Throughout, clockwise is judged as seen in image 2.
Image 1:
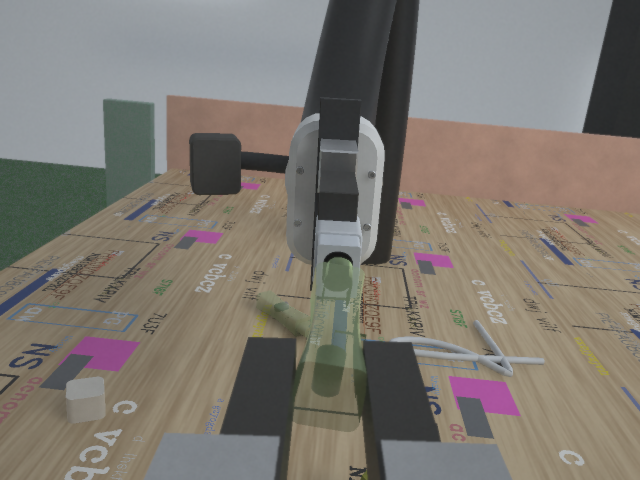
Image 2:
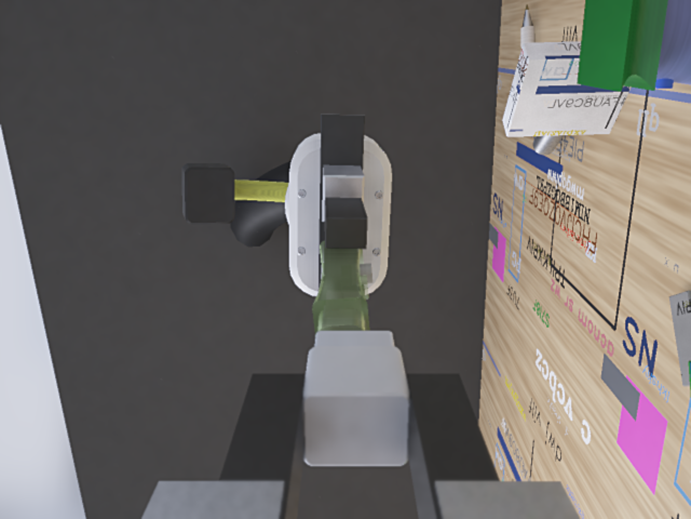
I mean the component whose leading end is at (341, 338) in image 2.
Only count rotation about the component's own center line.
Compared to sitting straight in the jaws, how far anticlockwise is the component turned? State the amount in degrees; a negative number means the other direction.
7
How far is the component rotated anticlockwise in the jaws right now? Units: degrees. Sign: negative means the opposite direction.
7
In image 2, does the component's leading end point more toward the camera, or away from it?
toward
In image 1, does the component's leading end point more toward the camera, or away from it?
away
